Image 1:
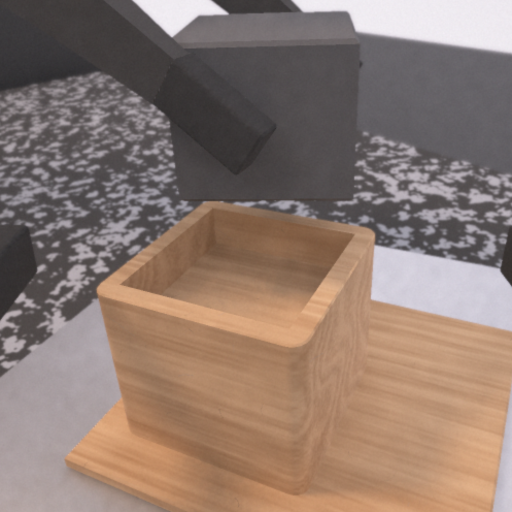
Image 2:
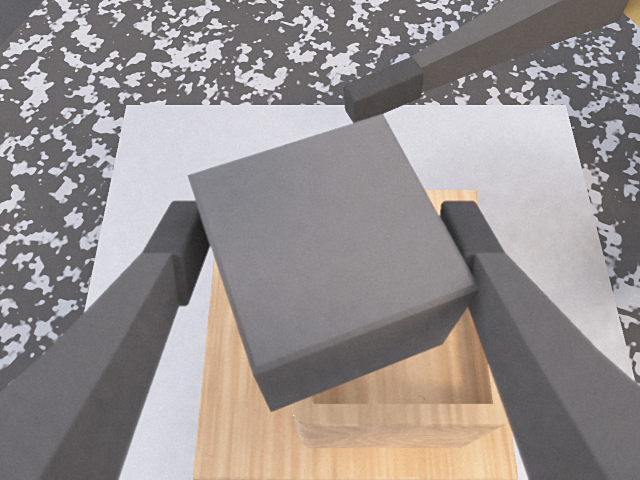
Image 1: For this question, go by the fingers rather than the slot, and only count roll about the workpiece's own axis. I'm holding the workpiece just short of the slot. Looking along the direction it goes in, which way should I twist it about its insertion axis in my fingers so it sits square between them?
Clockwise

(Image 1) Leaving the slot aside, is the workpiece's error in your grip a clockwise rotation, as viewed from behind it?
No

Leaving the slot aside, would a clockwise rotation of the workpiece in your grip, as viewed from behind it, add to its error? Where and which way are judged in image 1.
No

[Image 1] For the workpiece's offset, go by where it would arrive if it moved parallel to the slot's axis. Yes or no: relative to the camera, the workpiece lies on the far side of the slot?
Yes

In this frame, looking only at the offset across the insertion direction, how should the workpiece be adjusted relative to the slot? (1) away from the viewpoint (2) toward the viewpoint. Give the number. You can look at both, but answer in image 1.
2

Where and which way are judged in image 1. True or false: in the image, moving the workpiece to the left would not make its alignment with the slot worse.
True

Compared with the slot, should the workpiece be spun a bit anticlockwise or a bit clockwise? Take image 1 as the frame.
clockwise

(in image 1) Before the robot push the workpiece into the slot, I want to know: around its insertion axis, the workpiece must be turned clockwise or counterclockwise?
Clockwise
